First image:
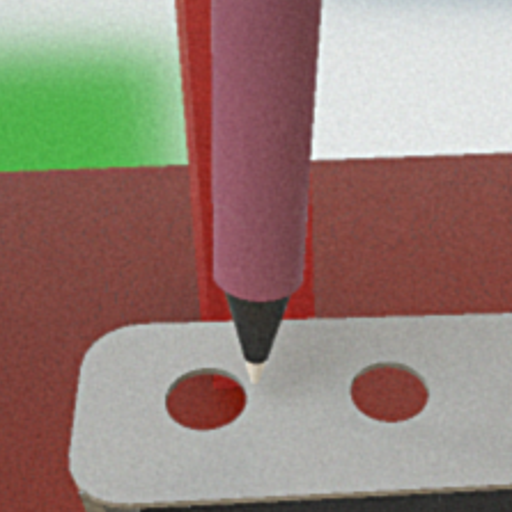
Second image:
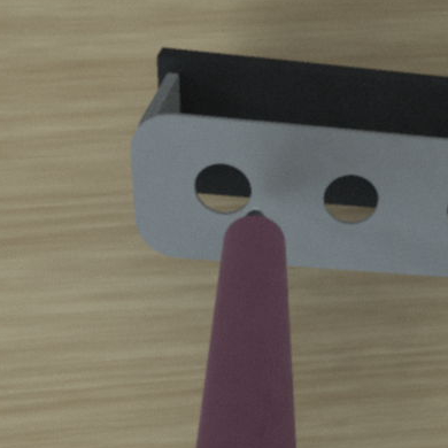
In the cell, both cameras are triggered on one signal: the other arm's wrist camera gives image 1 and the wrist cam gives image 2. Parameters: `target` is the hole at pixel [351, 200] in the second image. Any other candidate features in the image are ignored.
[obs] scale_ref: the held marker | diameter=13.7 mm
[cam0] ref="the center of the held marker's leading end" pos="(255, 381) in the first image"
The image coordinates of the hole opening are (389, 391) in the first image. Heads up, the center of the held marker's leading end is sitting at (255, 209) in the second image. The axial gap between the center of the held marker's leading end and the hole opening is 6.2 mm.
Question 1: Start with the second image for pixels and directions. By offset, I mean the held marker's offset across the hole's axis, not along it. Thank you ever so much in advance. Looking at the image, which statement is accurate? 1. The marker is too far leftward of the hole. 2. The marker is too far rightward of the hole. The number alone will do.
1
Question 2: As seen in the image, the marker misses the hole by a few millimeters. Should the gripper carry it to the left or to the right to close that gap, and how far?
To the right, 23 mm
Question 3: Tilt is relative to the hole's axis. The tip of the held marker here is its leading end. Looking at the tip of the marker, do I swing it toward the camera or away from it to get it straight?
Toward
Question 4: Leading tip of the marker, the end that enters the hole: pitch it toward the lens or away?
Toward the lens
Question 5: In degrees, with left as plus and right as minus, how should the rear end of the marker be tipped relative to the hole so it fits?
+4°
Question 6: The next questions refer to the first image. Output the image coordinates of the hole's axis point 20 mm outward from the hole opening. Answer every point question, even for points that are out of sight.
(396, 313)
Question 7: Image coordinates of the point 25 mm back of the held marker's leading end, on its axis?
(259, 259)
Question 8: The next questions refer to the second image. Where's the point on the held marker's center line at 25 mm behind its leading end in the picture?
(254, 248)
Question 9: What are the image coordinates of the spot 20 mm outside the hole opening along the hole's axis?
(351, 238)
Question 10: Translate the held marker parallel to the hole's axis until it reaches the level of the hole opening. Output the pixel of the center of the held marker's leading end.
(258, 198)
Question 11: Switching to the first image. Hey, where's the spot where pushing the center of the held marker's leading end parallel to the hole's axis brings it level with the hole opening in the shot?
(257, 403)
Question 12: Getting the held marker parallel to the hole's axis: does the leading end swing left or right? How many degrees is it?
4 degrees right
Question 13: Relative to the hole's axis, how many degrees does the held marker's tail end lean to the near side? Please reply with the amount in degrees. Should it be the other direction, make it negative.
-8
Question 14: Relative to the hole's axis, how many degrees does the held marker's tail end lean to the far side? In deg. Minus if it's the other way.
+8
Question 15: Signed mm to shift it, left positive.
-23 mm
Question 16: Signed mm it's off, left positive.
23 mm
